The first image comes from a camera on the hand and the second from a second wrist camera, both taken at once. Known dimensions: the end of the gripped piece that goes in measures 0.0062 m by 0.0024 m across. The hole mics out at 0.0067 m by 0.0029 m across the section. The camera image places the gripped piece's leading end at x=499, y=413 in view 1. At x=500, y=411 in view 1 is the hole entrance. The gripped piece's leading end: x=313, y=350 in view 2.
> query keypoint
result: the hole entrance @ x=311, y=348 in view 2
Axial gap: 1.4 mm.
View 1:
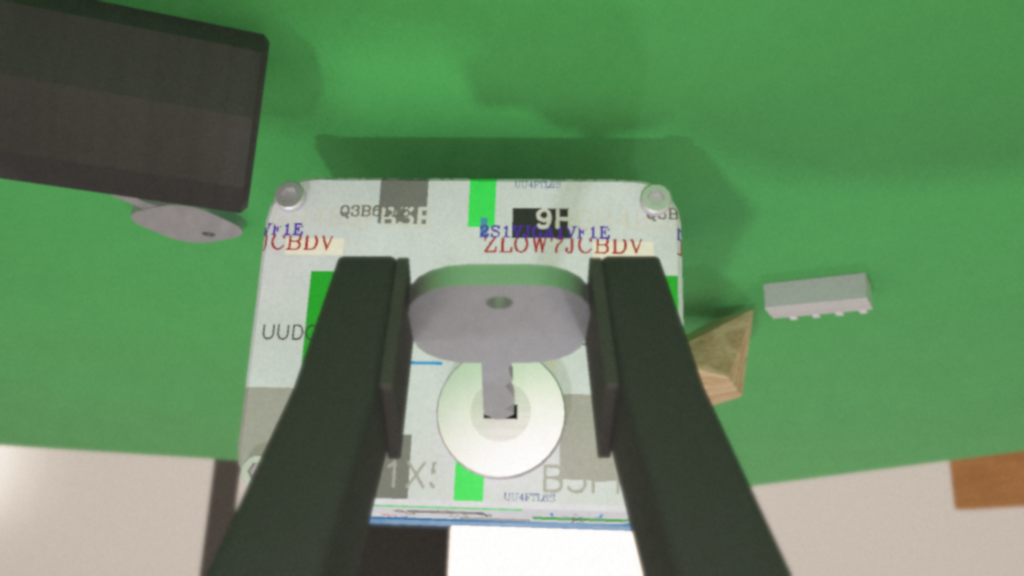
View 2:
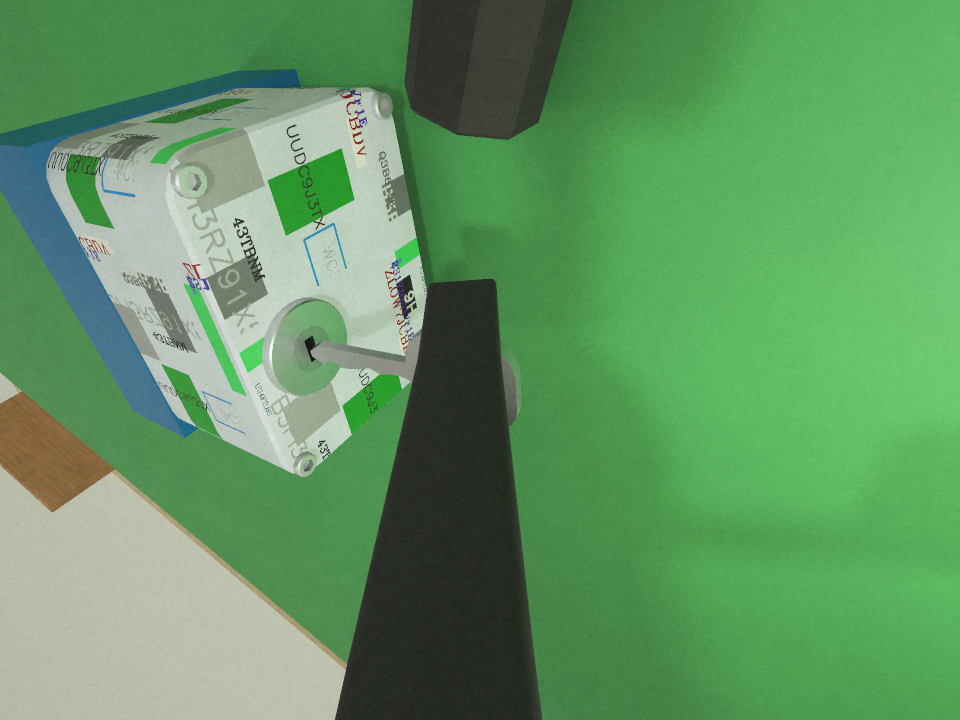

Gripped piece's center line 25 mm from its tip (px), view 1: x=499, y=362
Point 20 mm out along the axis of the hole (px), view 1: x=492, y=392
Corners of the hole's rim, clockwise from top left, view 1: x=484, y=403, x=517, y=404, x=517, y=419, x=483, y=418
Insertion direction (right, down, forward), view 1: [0.06, 0.30, 0.95]
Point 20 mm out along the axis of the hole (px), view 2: x=368, y=366
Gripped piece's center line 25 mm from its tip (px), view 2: x=399, y=367
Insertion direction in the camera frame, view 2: [-0.83, -0.23, 0.50]
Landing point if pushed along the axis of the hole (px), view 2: x=310, y=349
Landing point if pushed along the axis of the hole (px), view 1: x=499, y=414

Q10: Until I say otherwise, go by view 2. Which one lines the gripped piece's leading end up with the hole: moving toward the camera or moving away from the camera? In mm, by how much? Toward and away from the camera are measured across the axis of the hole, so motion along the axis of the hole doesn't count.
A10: 1 mm away

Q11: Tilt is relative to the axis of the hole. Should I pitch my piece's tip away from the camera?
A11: Yes.

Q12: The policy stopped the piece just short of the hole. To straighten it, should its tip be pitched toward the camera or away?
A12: Its tip should be pitched away from the camera.

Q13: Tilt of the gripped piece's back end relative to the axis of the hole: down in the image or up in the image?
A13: Up

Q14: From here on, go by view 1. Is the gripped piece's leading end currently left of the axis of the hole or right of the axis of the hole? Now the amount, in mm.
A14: 0 mm

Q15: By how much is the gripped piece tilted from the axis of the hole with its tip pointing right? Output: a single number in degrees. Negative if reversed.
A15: -4

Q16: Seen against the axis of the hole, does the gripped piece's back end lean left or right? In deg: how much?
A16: 4° right
